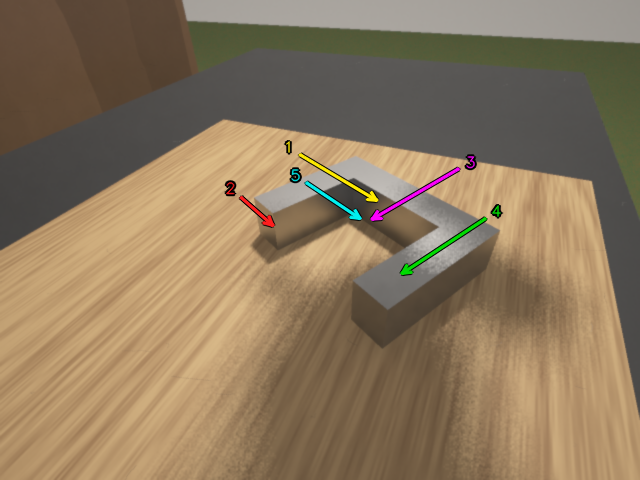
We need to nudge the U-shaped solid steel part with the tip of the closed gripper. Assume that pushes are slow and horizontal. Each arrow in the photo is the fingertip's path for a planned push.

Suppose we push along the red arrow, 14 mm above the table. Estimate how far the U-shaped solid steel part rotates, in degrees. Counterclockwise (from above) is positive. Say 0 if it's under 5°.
12
